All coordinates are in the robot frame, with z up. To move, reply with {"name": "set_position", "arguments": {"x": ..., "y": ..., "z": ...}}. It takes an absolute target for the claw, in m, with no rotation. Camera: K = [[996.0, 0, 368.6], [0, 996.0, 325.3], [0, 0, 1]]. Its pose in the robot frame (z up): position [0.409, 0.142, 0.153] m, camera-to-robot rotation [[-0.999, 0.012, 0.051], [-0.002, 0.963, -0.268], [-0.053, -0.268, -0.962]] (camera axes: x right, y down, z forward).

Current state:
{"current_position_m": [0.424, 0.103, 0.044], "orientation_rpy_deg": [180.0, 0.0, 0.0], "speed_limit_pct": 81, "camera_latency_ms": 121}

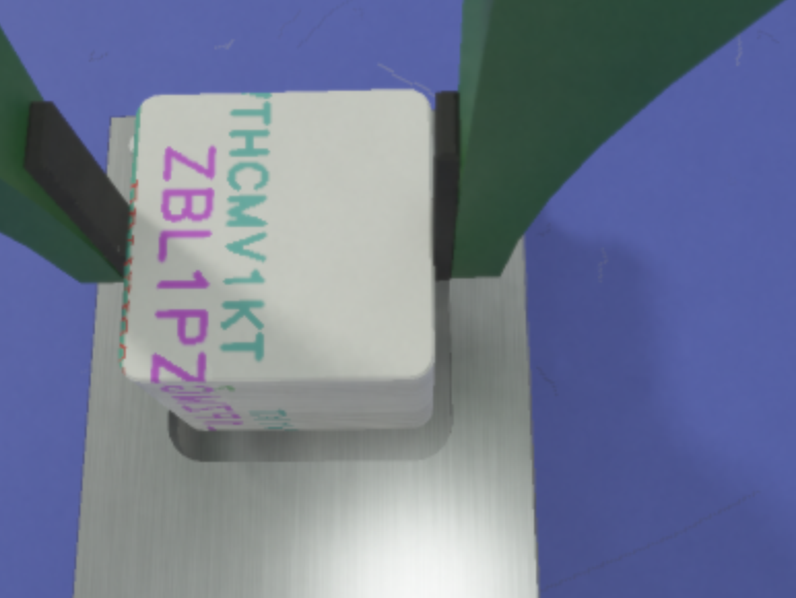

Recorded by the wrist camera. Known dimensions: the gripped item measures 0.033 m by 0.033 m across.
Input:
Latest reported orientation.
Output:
[180.0, 0.0, 0.0]
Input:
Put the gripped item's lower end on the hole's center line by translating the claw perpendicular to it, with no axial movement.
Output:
{"name": "set_position", "arguments": {"x": 0.424, "y": 0.104, "z": 0.044}}
